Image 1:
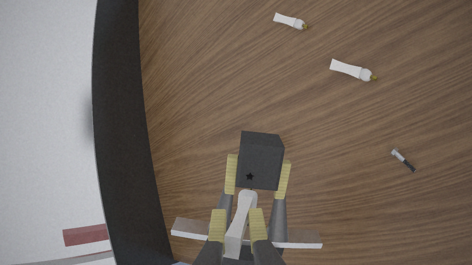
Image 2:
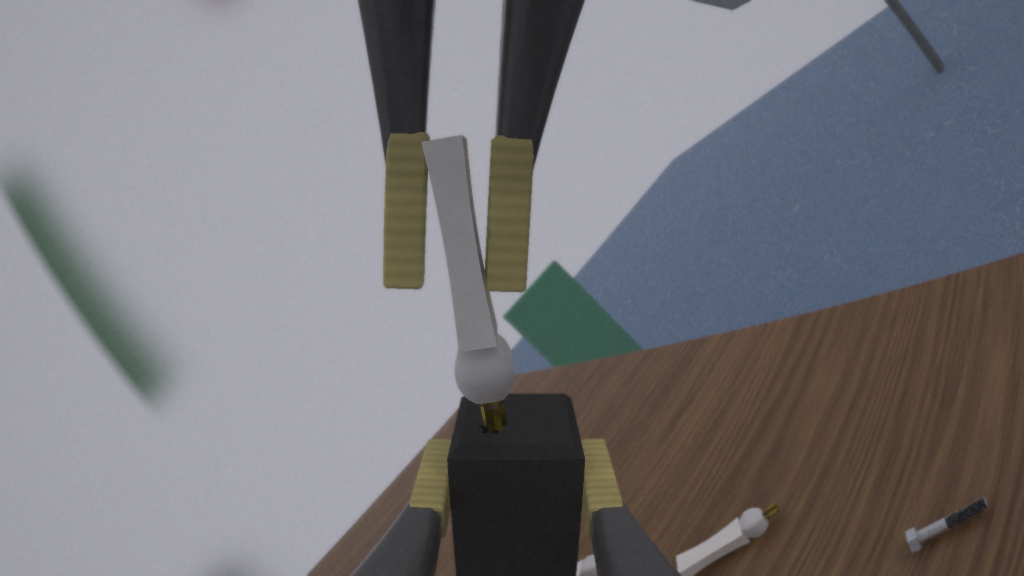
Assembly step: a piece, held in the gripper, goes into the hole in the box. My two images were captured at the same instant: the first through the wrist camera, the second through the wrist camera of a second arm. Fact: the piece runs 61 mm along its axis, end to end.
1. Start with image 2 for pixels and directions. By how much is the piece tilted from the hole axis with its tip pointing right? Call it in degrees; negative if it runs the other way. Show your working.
Tip at (495,427)
50 mm back along its center line: (454,195)
If it were straight, that would be at (493,192)
The difference has a component of 39.0 px left
At about 5.16 px/mm, that's 39.0 / 5.16 = 7.6 mm
Its tail end leans asin(7.6 / 50) = 9° that way, so its tip points right
=> 9
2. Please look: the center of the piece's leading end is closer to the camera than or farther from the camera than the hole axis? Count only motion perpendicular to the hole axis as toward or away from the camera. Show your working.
Image 2: tip at (495,427), hole at (490,428)
Image 1: tip at (250,190), hole at (249,176)
Let g be the gap along the axis, d the offset away from image 2's camera, and s the offset to the right in image 2
s ≈ 1.2 mm
In image 2 it looks 0.3 mm out along the axis: 0.88 g + 0.47 d = 0.3
In image 1 it looks 9.8 mm out along the axis: 0.41 g - 0.91 d + 0.08 s = 9.8
Solving: g = 4.9 mm, d = -8.5 mm
=> Closer
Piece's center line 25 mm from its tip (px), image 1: (244,209)
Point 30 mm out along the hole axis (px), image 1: (250,197)
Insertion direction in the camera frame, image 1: [0.04, -0.22, 0.97]
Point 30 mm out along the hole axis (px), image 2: (488,305)
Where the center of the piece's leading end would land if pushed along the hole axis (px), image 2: (496,446)
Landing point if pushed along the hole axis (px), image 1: (250,187)
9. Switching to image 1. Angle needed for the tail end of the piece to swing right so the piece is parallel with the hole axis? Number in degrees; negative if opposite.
9
